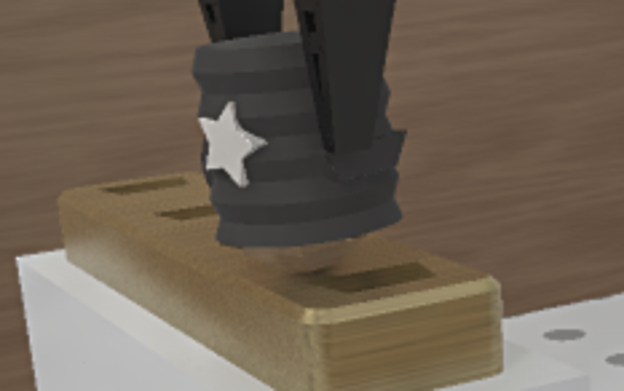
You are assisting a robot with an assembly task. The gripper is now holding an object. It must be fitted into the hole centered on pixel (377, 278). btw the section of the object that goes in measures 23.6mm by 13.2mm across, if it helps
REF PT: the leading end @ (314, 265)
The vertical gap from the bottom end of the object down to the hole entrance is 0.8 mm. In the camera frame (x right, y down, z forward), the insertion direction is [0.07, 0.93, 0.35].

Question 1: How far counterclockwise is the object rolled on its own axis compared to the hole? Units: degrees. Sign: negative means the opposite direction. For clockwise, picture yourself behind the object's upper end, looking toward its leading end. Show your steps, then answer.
Across its leading end, its midline runs from (294, 272) to (333, 259)
Matched to the hole, that would run from (289, 270) to (338, 260)
So it's rolled about 20° counterclockwise
Final answer: 20
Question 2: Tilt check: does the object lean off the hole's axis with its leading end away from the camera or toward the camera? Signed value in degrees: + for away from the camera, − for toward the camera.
-1
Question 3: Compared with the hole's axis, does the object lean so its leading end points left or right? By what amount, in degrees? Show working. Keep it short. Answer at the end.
Leading end at (314, 265)
30 mm back along its center line: (294, 106)
If it were straight, that would be at (300, 105)
The difference has a component of 5.8 px left
At about 5.43 px/mm, that's 5.8 / 5.43 = 1.1 mm
Its upper end leans asin(1.1 / 30) = 2° that way, so its leading end points right
Final answer: 2° right
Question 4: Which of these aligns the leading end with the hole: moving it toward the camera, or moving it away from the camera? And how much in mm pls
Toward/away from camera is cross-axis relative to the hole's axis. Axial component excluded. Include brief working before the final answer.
Leading end at (314, 265), hole at (377, 278)
Gap along the axis ≈ 0.8 mm
Pushed straight in, it lands at (314, 270)
Its miss has a component of 13.1 px away from the camera
Scale that way ≈ 1.23 px/mm
Offset = 13.1 / 1.23 = 10.7 mm
Final answer: 10.7 mm toward
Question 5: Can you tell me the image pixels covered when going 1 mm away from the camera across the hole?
1.3
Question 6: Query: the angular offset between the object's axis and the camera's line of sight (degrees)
78
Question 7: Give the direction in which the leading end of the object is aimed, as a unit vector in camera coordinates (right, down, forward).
[0.11, 0.93, 0.34]
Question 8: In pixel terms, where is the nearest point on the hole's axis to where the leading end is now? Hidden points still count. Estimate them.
(377, 273)
